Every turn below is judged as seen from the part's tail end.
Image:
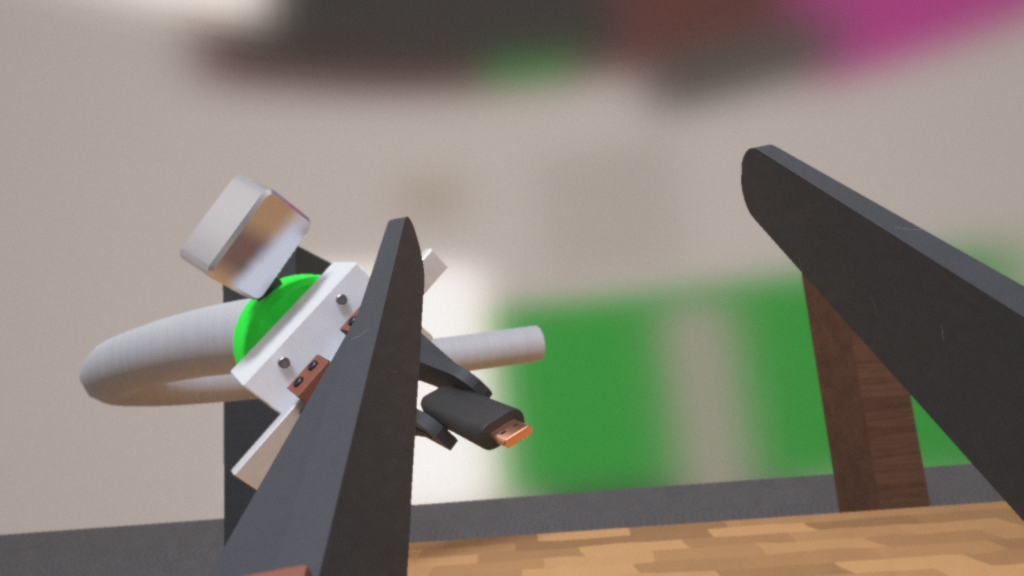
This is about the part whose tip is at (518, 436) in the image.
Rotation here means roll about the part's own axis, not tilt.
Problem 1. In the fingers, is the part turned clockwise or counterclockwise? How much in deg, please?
Counterclockwise, 26 degrees

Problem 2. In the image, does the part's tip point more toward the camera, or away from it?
Toward
